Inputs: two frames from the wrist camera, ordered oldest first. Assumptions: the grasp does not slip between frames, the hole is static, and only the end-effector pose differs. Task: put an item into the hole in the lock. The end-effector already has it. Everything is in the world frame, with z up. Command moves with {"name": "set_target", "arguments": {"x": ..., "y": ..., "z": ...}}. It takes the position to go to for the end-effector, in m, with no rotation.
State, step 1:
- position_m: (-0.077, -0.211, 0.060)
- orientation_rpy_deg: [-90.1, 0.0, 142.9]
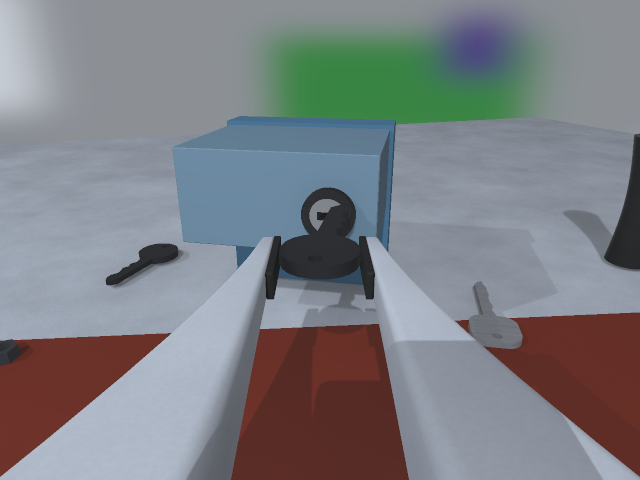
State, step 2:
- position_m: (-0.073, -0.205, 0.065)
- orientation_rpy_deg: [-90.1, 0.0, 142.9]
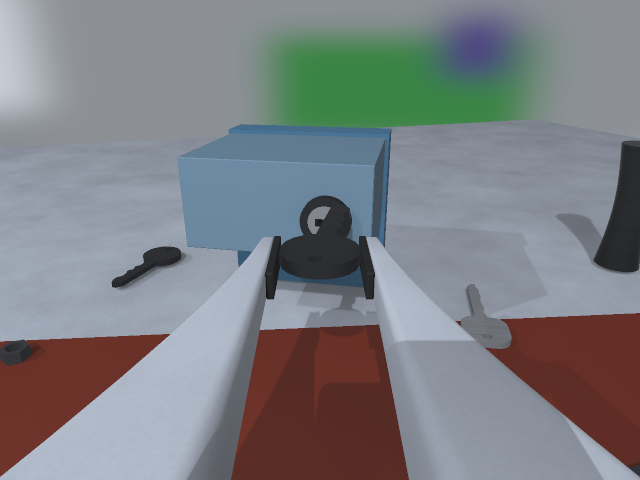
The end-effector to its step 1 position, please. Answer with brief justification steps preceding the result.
Now at (-0.073, -0.205, 0.065)
Move by (-0.004, -0.006, -0.005)
x: -0.073 - 0.004 = -0.077
y: -0.205 - 0.006 = -0.211
z: 0.065 - 0.005 = 0.060
=> {"name": "set_target", "arguments": {"x": -0.077, "y": -0.211, "z": 0.060}}
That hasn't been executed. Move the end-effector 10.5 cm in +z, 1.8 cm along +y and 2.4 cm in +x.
{"name": "set_target", "arguments": {"x": -0.049, "y": -0.187, "z": 0.170}}
